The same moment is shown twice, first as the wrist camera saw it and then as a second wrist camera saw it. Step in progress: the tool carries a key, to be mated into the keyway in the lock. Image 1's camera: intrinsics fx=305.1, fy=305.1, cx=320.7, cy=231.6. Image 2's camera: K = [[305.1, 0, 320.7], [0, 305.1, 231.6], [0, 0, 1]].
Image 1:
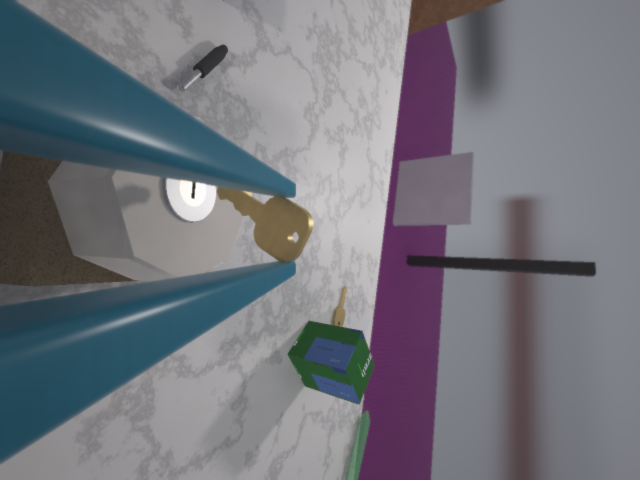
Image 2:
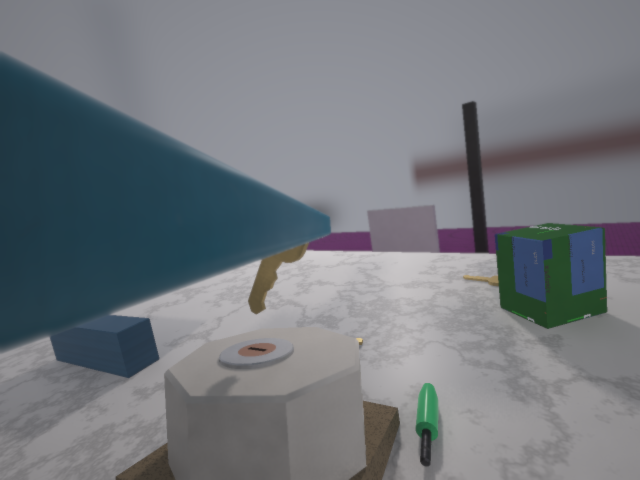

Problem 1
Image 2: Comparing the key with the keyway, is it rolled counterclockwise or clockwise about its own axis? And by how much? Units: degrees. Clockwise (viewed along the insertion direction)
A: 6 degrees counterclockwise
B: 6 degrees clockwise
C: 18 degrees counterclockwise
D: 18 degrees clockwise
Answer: A
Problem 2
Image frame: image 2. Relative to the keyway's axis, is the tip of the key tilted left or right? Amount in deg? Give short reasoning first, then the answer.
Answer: Tip at [255, 312]
20 mm back along its center line: [271, 264]
If it were straight, that would be at [252, 258]
The difference has a component of 19.0 px right
At about 2.8 px/mm, that's 19.0 / 2.8 = 6.8 mm
Its tail end leans asin(6.8 / 20) = 20° that way, so its tip points left
Answer: left, 20 degrees
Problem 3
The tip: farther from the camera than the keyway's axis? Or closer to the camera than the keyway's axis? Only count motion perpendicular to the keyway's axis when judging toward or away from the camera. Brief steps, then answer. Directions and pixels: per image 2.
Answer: Image 2: tip at [255, 312], keyway at [257, 349]
Image 1: tip at [219, 189], keyway at [193, 189]
Let g be the gap along the axis, d the offset away from image 2's camera, and s the offset to the right in image 2
s ≈ 0.0 mm
In image 2 it looks 12.9 mm out along the axis: 0.95 g + 0.31 d = 12.9
In image 1 it looks 0.5 mm across the axis (down is positive): -0.45 d + 0.89 s = 0.5
Solving: g = 13.9 mm, d = -1.1 mm
Answer: closer
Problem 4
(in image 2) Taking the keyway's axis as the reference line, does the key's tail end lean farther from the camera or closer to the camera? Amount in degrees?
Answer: closer, 20 degrees
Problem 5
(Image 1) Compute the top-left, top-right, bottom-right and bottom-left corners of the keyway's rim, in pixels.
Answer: [192, 178], [196, 180], [194, 199], [190, 198]
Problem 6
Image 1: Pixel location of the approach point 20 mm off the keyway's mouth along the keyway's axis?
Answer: [233, 187]
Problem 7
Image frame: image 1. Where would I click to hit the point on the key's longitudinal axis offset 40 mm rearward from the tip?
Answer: [297, 238]
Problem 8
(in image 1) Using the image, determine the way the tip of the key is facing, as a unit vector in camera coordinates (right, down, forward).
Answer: [-0.79, -0.48, 0.38]
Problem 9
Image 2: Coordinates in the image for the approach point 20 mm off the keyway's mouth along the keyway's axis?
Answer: [254, 295]
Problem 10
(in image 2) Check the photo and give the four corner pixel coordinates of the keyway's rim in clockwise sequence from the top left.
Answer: [246, 349], [250, 347], [267, 349], [264, 351]
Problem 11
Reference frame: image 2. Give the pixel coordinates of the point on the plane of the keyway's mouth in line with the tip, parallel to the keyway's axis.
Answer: [257, 350]
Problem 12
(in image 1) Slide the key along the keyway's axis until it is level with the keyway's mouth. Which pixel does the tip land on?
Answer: [192, 190]
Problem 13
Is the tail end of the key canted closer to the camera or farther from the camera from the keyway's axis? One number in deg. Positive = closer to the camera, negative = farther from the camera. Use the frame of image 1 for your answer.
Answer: +8
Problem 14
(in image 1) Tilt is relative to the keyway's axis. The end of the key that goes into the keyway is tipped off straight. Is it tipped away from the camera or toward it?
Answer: away
